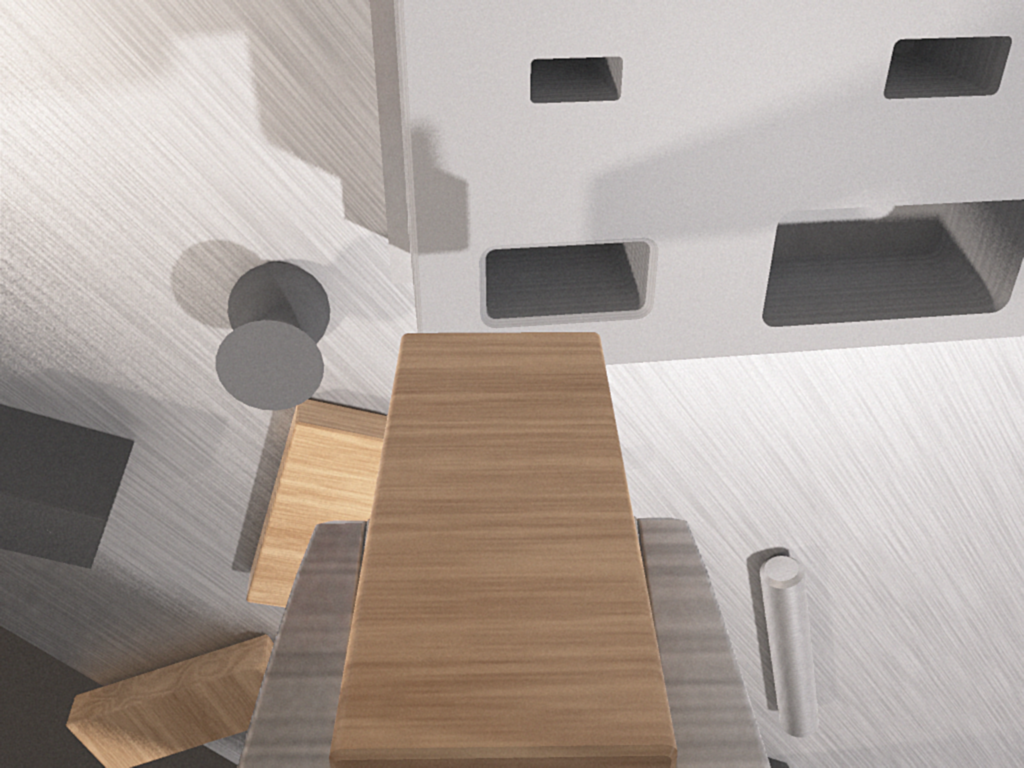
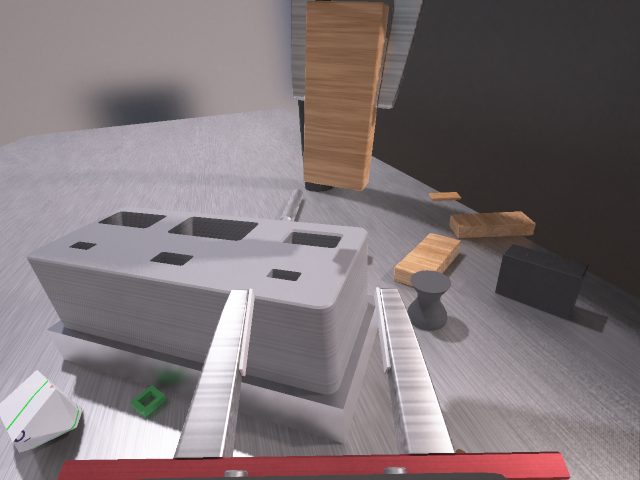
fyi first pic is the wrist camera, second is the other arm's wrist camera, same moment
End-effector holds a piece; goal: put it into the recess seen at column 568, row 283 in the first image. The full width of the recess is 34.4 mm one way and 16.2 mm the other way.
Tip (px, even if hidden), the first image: (501, 368)
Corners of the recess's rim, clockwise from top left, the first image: (486, 252), (652, 243), (646, 312), (487, 322)
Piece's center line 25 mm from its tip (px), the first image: (501, 458)
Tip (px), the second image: (335, 182)
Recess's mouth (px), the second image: (311, 238)
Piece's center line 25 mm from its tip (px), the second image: (339, 135)
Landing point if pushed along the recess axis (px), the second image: (338, 244)
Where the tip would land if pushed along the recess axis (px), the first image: (478, 268)
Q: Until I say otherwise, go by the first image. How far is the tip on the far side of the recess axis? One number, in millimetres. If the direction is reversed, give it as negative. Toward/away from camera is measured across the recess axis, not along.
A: -9.6
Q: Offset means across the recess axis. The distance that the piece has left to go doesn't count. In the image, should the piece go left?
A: No
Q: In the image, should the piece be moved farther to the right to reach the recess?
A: Yes
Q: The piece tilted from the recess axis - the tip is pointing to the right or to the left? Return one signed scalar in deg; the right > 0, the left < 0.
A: 6
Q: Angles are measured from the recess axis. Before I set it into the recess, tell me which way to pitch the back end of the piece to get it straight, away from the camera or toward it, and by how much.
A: Away from the camera by 2°
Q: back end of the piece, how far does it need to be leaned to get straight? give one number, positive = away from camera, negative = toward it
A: +2°
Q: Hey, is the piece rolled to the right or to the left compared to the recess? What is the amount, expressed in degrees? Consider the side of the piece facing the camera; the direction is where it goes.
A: 0 degrees
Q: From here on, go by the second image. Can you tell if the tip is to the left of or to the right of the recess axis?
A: Right
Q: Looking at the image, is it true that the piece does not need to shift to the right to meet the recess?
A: Yes
